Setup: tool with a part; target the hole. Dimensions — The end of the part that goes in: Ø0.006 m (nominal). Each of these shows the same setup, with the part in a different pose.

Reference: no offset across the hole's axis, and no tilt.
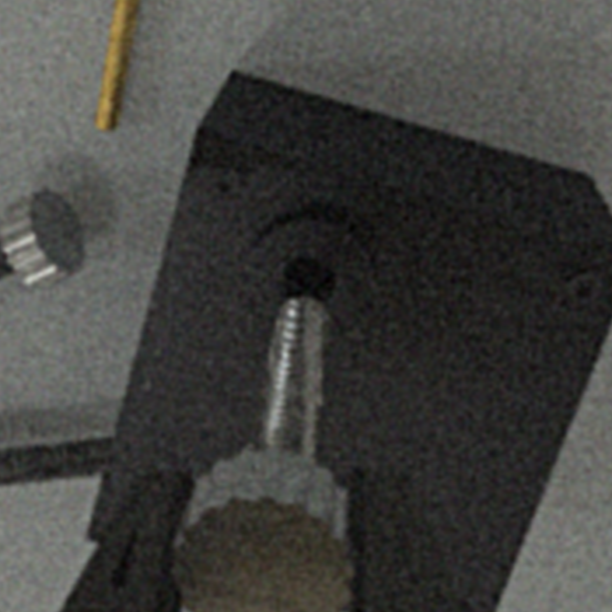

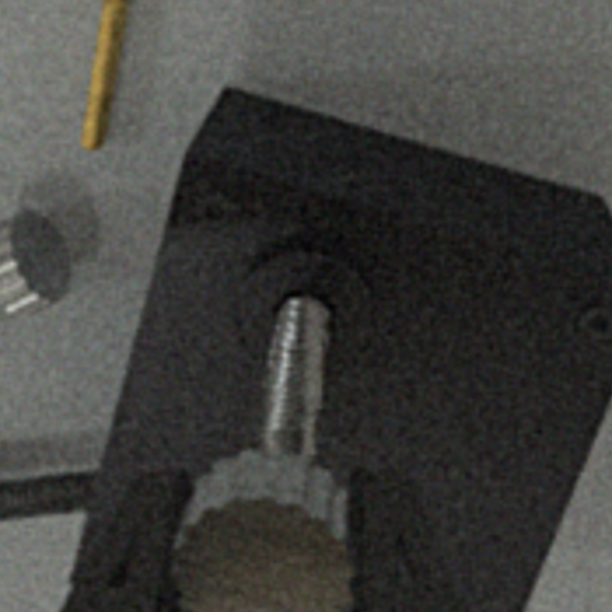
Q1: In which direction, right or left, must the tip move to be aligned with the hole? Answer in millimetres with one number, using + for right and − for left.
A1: 0.1

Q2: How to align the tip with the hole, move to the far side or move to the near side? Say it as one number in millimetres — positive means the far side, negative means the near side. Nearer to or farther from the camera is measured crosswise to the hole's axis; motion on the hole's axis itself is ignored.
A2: 0.3

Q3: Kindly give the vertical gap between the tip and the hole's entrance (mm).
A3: 0.6

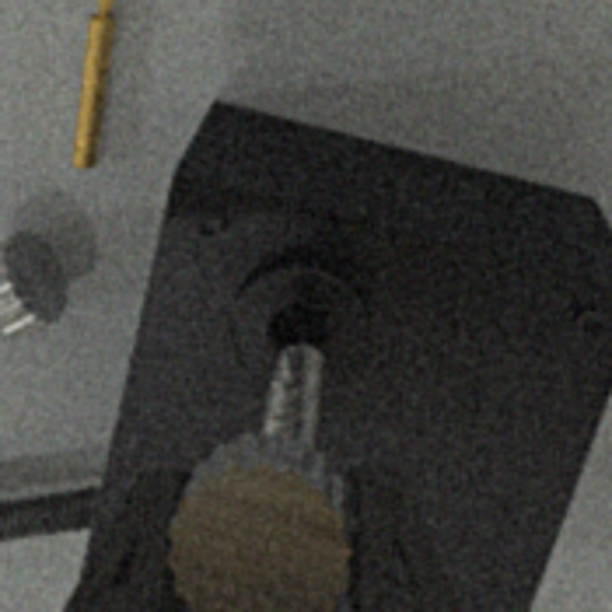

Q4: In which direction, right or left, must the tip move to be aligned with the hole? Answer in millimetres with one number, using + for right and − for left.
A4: -1.0

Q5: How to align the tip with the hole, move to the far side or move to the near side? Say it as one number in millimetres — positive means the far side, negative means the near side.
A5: -3.6

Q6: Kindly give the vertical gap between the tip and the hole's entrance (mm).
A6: 1.5

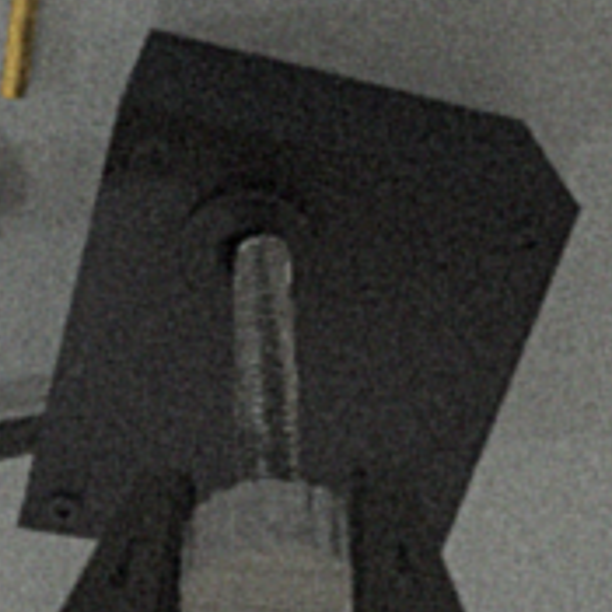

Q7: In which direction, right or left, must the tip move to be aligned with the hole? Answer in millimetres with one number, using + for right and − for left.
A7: -1.7

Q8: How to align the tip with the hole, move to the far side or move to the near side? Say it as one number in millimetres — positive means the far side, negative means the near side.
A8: 3.1

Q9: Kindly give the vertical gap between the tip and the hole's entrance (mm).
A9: 4.4

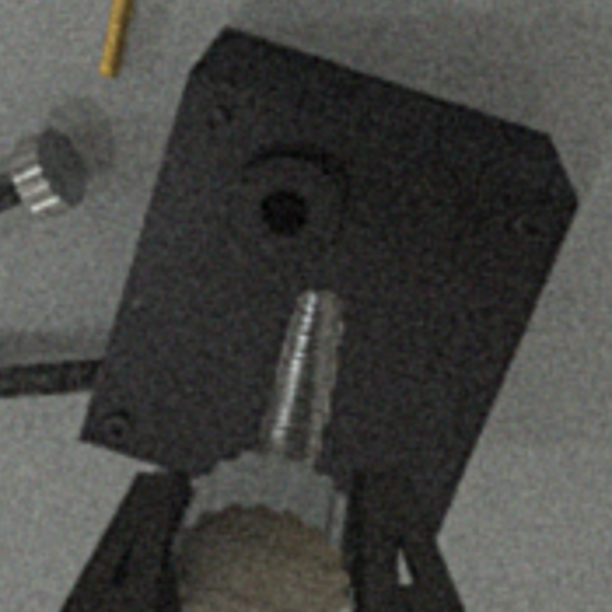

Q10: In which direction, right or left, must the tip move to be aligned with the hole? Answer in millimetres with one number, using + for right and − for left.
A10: -7.2

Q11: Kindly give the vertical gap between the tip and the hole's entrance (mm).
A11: 21.9

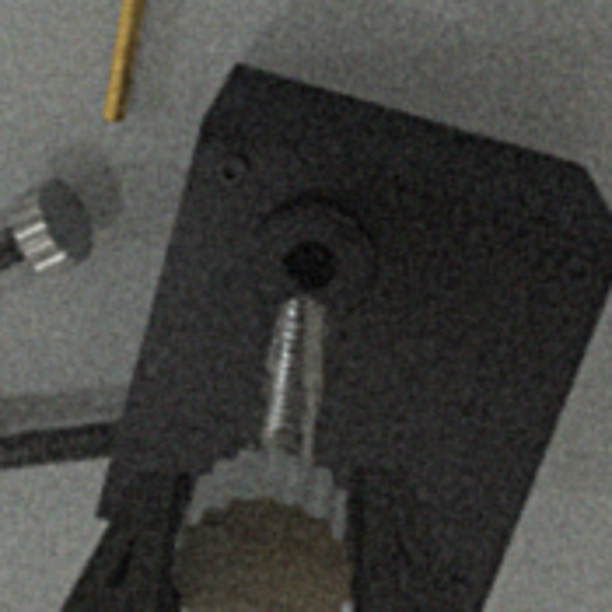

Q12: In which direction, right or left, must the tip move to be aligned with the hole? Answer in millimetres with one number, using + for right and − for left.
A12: 0.0

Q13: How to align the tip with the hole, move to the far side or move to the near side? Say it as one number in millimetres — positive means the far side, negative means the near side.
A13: 0.0

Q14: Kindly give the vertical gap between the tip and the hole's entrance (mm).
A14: 12.0

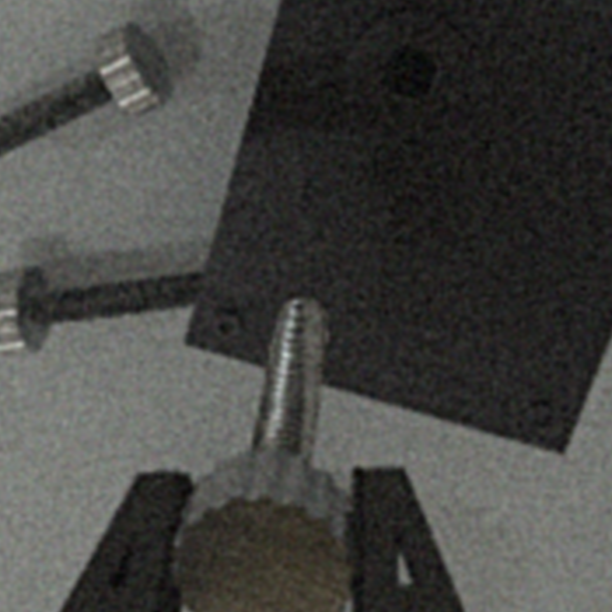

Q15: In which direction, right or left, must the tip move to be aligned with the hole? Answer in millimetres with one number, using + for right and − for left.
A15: 11.2

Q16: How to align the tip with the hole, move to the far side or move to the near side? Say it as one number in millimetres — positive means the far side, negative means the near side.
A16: -25.4

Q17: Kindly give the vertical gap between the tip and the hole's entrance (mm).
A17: 18.2

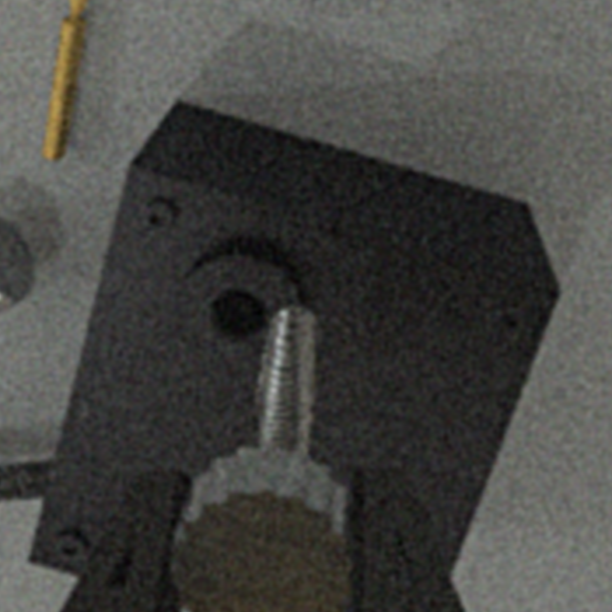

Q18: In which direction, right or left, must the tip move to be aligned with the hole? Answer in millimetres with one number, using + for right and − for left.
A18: -7.1

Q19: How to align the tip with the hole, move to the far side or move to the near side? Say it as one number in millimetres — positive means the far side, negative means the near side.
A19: 5.9

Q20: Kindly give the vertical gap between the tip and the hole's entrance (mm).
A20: 9.2
